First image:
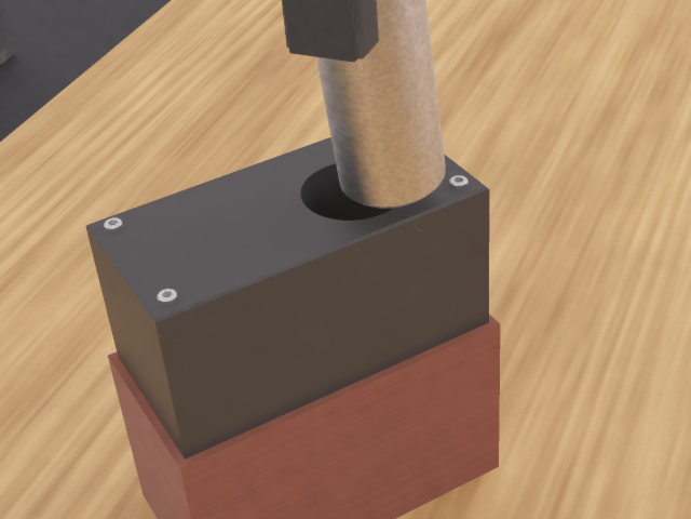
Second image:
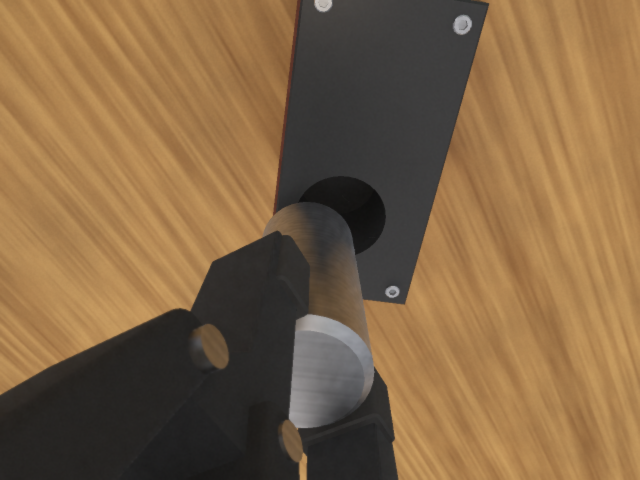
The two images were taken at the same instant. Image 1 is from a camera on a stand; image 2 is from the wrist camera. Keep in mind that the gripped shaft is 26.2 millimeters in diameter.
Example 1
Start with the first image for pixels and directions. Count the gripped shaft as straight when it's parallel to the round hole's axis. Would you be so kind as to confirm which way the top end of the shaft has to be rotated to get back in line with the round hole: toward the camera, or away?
Away
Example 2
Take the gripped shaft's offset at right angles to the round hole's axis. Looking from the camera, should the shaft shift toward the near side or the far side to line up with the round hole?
Far side
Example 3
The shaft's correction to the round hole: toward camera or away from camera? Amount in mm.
Away from camera, 4.5 mm.
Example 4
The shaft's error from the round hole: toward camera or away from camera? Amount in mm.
Toward camera, 4.5 mm.
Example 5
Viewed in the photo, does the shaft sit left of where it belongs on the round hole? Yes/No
No
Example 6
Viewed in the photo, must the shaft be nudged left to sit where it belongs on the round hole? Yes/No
Yes
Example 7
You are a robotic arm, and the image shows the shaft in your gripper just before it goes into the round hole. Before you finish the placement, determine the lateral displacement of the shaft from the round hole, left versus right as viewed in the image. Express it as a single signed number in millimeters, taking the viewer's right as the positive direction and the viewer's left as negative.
+10.0 mm
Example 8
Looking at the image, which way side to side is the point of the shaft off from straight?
Right
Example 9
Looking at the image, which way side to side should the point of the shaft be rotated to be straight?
Left
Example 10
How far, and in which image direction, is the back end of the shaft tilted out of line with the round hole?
5° to the left
